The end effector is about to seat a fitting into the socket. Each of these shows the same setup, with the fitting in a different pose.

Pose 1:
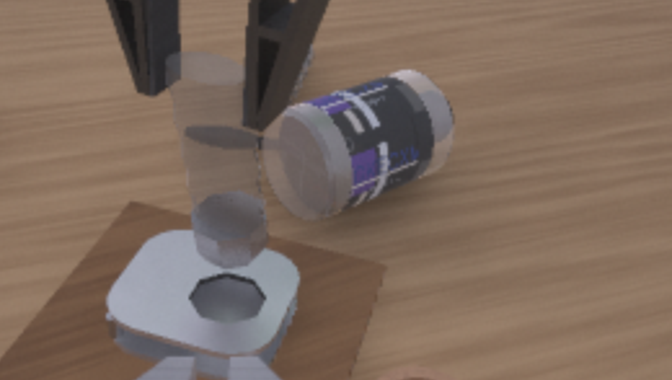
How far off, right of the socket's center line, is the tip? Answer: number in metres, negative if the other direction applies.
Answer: 0.0013
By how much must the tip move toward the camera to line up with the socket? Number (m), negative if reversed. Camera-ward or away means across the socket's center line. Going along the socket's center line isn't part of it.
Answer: 0.0048
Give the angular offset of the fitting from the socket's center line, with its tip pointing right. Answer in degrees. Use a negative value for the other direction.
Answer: 8
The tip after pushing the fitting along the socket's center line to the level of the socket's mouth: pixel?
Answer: (231, 288)

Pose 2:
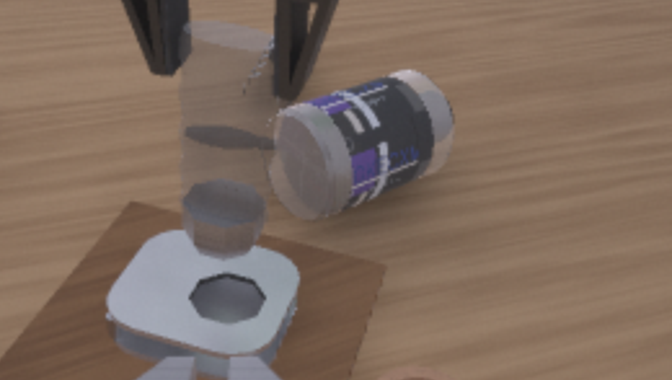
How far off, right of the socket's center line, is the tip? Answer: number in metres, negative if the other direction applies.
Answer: -0.0023
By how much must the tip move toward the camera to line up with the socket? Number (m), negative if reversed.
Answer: -0.0045
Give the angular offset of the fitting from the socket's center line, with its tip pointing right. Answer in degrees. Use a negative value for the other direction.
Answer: -1
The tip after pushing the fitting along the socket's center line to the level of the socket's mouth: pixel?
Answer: (220, 306)

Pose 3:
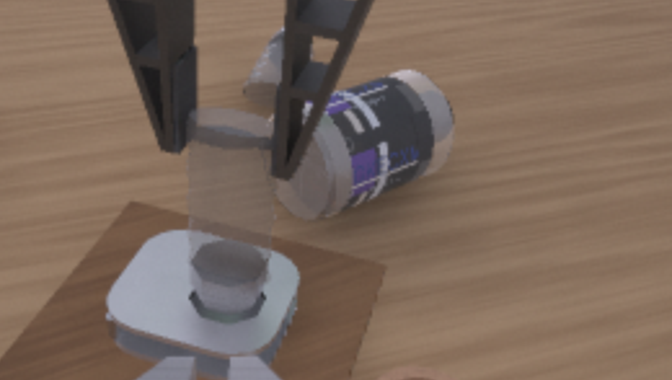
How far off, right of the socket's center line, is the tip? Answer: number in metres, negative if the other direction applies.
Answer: 0.0000
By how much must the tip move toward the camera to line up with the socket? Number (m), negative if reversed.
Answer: 0.0000
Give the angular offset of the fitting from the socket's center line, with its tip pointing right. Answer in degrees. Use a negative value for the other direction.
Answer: 0
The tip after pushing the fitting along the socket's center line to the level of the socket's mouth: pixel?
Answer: (227, 297)

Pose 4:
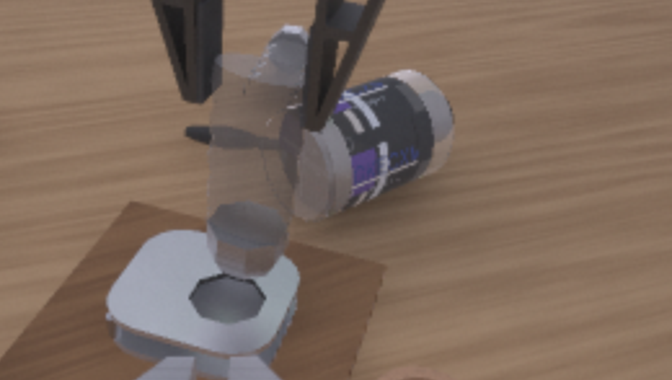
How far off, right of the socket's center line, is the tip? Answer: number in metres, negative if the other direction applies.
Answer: 0.0051
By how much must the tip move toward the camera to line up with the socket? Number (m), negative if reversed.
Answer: -0.0017
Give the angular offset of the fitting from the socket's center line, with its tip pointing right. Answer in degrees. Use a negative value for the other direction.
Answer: -2
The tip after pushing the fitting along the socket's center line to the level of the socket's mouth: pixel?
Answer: (242, 301)

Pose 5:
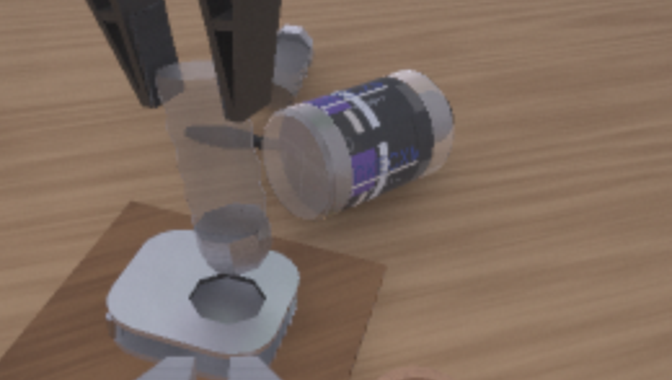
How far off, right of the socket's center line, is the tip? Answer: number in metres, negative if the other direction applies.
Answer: 0.0032
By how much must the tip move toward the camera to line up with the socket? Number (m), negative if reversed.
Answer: 0.0072
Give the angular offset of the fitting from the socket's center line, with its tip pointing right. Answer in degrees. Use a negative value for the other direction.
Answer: 13
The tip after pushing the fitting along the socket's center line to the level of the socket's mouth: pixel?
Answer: (237, 284)
